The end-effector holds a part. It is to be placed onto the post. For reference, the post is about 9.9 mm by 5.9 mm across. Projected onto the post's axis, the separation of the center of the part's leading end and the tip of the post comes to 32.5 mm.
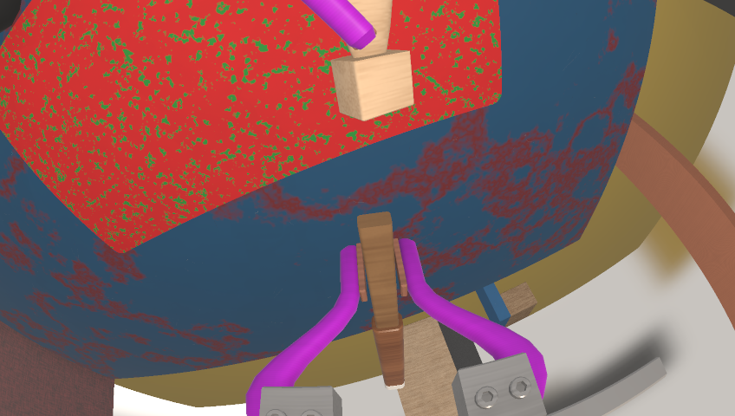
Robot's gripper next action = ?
Swing the part's rear end 2.1° towards the camera, pivoting on its leading end. Twist it 31.0° clockwise, as seen from its rear end. Move the part 3.8 mm left and 1.4 mm towards the camera. Then push it straight on.
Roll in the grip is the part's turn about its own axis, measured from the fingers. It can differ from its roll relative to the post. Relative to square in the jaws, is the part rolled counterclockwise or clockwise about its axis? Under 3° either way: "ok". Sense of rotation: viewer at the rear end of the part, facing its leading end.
Counterclockwise
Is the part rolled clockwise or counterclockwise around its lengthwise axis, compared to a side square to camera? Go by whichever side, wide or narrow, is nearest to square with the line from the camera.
Counterclockwise
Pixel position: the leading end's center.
(376, 108)
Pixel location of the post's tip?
(374, 219)
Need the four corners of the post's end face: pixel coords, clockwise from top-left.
(356, 215), (389, 211), (392, 224), (357, 228)
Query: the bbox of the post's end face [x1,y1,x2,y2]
[356, 211, 392, 228]
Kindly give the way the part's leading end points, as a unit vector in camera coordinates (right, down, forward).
[0.12, 0.79, 0.60]
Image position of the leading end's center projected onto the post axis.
(360, 112)
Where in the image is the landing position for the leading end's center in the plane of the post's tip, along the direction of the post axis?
(387, 215)
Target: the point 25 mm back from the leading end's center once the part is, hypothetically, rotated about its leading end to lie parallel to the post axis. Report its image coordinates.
(365, 0)
